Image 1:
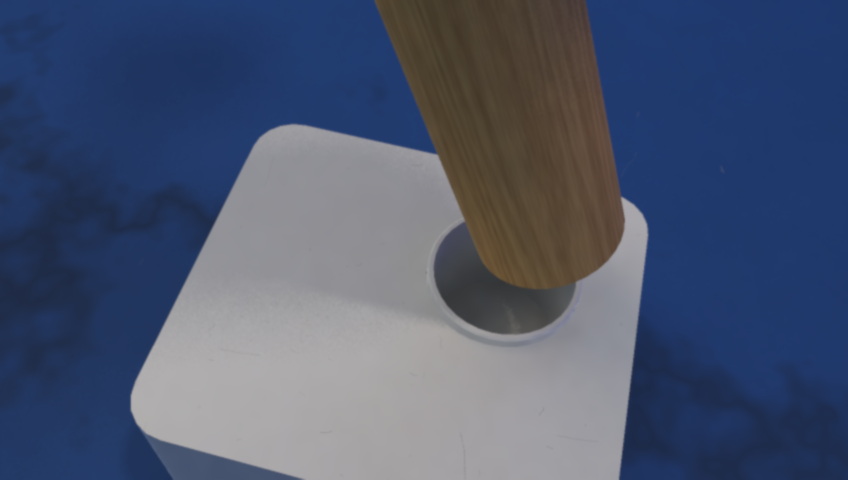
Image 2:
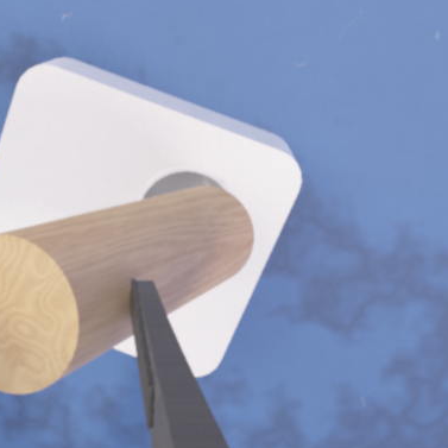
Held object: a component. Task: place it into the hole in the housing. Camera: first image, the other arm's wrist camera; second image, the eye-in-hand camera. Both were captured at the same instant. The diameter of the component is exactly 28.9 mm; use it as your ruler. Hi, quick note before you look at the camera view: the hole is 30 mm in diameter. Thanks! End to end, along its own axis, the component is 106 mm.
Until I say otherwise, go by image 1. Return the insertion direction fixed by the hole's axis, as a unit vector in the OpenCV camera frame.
[-0.04, 0.57, 0.82]
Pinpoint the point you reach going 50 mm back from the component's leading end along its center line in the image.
(486, 16)
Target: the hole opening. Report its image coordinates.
(504, 271)
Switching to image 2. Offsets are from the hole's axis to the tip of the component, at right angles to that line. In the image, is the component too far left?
No
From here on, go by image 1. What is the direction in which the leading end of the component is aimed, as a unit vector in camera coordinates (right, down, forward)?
[0.30, 0.61, 0.73]
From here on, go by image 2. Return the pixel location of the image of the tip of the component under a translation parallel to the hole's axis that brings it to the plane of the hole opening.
(206, 221)
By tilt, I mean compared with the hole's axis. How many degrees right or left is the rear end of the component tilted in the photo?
19° left.
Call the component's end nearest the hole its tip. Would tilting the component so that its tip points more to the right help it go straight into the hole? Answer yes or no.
no
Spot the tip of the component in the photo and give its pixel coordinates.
(205, 235)
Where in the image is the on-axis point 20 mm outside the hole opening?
(183, 236)
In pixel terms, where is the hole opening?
(185, 218)
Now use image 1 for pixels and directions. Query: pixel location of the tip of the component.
(548, 227)
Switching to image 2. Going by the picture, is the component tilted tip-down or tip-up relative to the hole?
tip-down
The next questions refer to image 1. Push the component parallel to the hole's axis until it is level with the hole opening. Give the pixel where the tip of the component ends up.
(535, 271)
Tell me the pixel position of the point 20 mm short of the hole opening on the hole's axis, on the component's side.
(518, 214)
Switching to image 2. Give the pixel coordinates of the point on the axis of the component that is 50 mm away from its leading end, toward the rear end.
(135, 263)
